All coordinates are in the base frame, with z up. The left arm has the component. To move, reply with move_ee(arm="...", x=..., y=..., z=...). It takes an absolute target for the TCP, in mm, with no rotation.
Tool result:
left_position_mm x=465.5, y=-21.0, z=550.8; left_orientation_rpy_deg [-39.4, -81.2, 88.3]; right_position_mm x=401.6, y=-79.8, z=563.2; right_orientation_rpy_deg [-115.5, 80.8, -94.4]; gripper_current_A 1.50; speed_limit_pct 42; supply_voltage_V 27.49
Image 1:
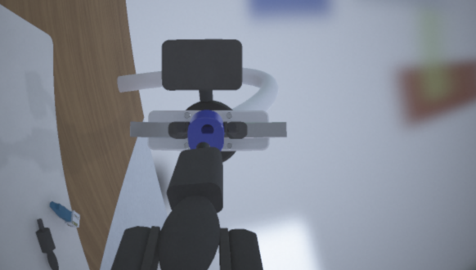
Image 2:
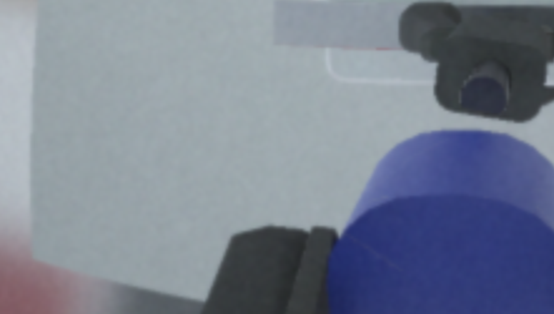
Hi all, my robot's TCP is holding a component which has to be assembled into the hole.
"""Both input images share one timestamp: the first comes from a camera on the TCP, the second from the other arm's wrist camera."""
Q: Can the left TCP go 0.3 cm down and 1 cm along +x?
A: move_ee(arm="left", x=475.5, y=-21.0, z=547.8)
